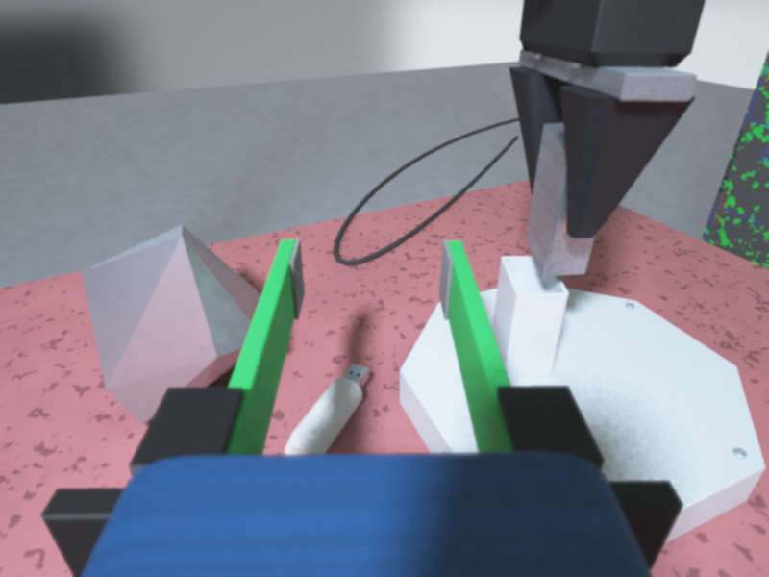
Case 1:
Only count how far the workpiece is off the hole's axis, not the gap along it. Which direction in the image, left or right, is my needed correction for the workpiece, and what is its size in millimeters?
Left, 6 mm
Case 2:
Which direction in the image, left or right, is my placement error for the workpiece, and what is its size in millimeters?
Right, 6 mm
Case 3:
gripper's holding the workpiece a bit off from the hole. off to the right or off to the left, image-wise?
to the right
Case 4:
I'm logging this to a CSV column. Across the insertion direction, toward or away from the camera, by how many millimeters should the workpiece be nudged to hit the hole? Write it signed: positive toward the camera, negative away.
3
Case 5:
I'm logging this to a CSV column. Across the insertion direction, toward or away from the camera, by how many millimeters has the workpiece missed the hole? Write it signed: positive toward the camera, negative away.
-3
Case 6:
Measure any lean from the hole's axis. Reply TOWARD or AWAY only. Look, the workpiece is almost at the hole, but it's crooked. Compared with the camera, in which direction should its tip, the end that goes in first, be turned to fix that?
TOWARD
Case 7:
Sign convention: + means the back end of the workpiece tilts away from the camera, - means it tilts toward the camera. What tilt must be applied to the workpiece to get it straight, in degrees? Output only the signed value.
+7
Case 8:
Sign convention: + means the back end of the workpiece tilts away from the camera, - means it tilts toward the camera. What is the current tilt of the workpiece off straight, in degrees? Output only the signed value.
-7
